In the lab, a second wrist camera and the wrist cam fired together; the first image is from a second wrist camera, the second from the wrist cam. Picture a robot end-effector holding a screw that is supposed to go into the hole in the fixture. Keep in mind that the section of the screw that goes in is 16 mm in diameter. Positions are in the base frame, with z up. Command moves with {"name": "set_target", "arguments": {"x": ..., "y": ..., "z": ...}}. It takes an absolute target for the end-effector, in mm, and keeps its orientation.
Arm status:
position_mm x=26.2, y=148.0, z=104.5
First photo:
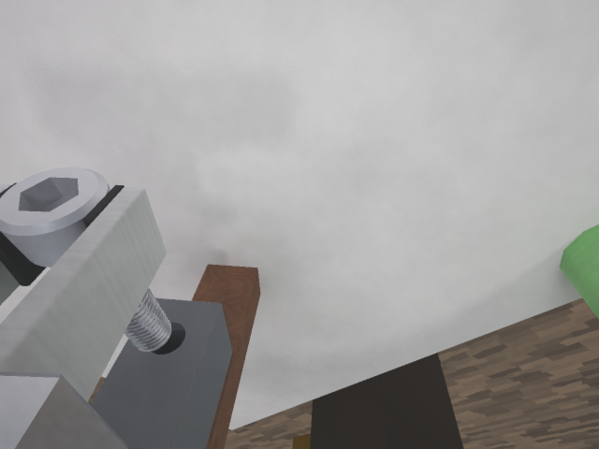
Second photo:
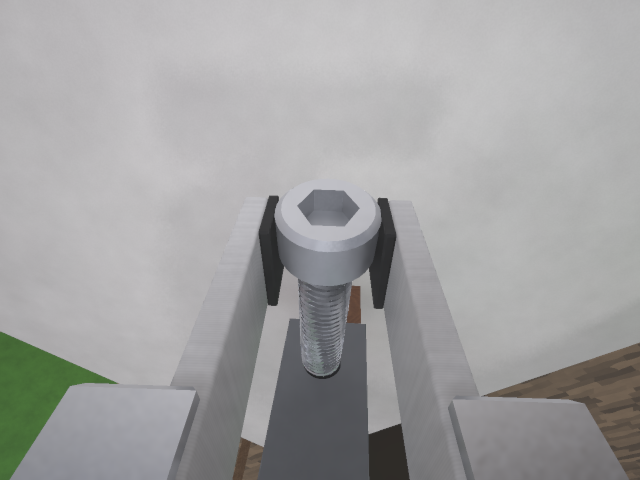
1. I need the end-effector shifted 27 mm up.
{"name": "set_target", "arguments": {"x": 26.2, "y": 148.0, "z": 131.5}}
